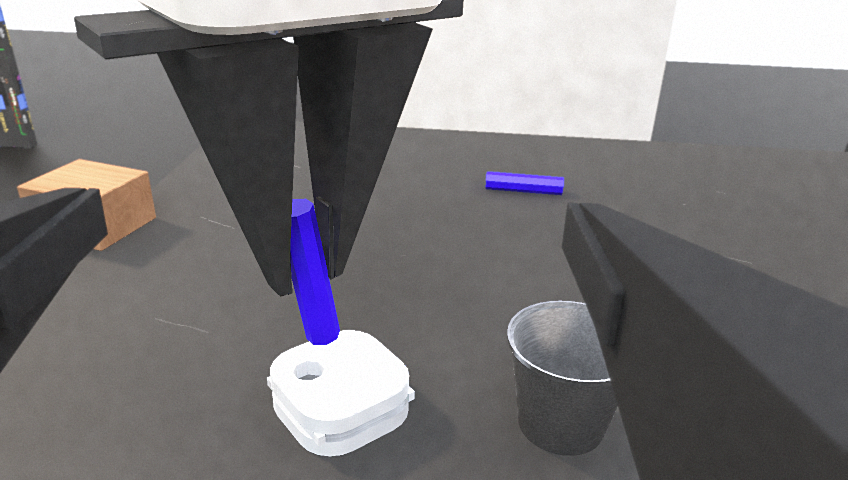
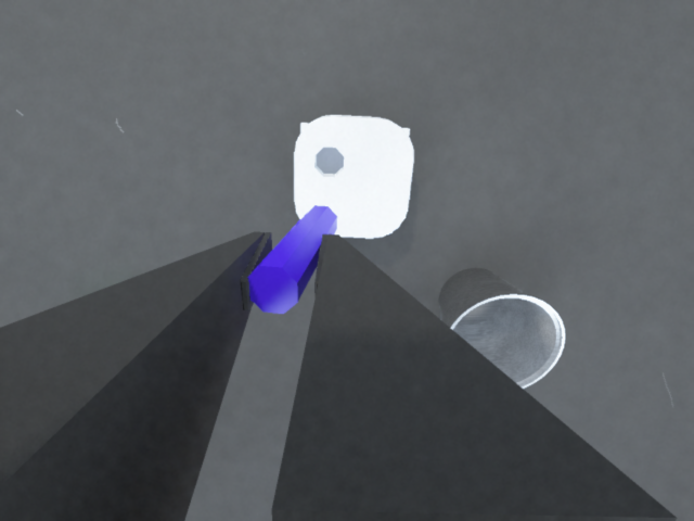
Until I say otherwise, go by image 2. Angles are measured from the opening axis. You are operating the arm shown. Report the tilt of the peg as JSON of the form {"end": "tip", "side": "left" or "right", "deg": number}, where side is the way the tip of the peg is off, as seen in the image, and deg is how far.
{"end": "tip", "side": "right", "deg": 8}

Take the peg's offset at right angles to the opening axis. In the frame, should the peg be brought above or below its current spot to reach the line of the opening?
Above

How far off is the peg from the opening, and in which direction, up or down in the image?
16.7 mm down

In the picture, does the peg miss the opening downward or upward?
It misses downward in the picture.

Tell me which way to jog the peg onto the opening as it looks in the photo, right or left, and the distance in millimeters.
Right, 2.0 millimeters
